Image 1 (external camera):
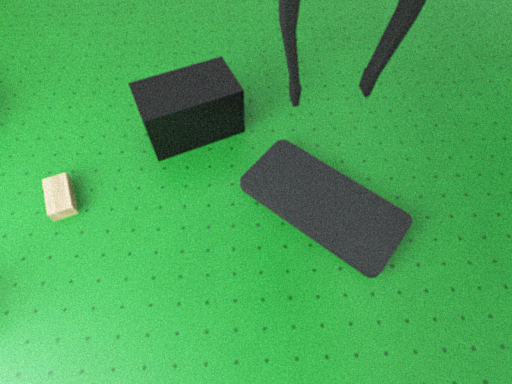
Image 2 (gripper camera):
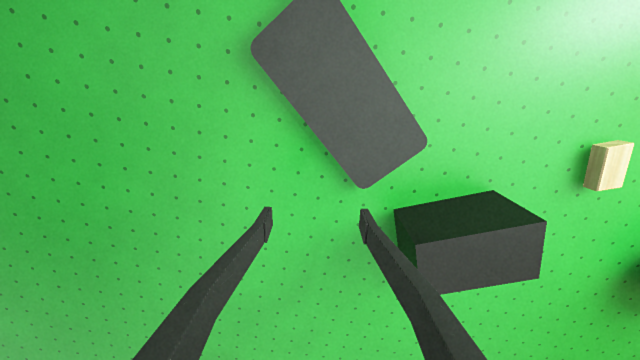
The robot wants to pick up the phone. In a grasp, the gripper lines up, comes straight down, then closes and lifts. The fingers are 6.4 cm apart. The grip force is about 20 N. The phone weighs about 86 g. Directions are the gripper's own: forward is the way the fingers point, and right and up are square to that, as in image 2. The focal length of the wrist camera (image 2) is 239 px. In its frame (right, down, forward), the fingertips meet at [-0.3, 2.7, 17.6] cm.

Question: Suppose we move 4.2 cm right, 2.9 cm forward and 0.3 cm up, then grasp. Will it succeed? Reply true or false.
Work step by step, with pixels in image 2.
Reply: Open fingertips: [328, 196] and [403, 198]
Their height above the table: 3.2 cm
Way in: clear.
Between the pads: nothing. They close 2.3 cm short of it.
Answer: false
